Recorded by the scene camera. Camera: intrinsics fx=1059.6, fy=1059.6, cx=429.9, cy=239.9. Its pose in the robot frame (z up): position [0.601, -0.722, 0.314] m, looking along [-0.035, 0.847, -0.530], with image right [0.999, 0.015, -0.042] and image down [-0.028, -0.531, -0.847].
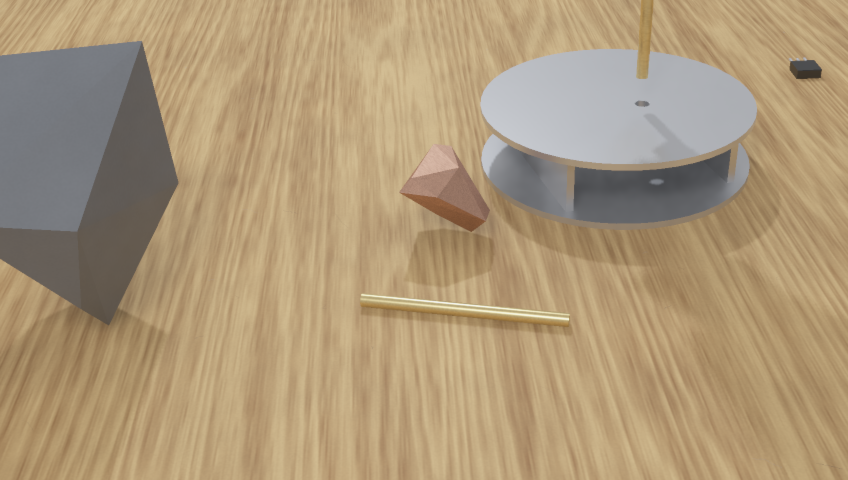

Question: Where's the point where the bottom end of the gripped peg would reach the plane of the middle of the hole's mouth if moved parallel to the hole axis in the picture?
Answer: [640, 105]
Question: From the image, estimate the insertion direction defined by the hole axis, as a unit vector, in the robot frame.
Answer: [0.00, 0.00, -1.00]
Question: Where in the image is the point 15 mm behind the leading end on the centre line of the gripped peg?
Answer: [644, 40]
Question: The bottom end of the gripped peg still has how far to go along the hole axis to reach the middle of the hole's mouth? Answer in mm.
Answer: 12.2 mm
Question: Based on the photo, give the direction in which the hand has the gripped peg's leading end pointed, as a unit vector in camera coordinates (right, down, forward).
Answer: [0.03, 0.88, 0.47]
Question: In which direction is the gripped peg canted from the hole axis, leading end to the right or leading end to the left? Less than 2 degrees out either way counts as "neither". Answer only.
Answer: neither
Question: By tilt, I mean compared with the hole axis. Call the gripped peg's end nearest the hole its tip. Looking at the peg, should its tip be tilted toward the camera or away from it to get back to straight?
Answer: away
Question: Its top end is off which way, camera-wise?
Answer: Away from the camera.
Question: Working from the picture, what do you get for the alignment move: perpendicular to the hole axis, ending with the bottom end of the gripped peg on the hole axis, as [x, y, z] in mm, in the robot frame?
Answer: [1.2, 1.7, 0.0]
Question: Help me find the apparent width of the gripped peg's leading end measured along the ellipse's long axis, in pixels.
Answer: 12
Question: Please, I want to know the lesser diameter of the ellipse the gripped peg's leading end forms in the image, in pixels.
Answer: 4
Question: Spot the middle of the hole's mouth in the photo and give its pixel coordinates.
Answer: [642, 103]
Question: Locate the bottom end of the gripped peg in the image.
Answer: [642, 77]
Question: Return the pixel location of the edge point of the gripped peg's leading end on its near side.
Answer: [641, 79]
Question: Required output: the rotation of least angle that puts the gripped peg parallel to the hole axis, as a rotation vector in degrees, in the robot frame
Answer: [4, -1, 0]
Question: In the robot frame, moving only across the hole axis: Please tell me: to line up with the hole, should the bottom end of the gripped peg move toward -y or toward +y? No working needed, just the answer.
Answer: +y
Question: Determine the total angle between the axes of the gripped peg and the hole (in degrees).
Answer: 4
